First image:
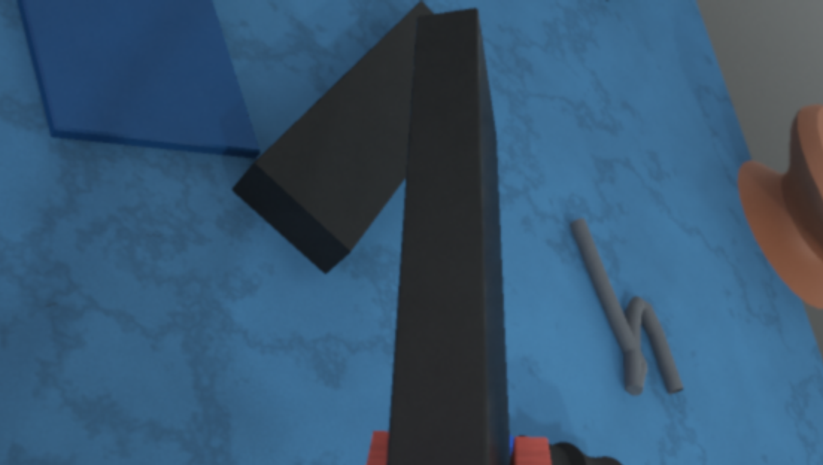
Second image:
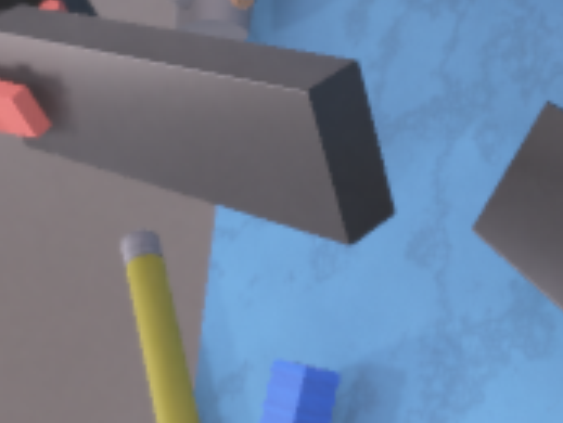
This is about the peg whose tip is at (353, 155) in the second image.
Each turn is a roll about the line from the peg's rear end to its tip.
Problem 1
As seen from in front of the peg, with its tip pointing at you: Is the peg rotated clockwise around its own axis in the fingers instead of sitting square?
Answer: Yes
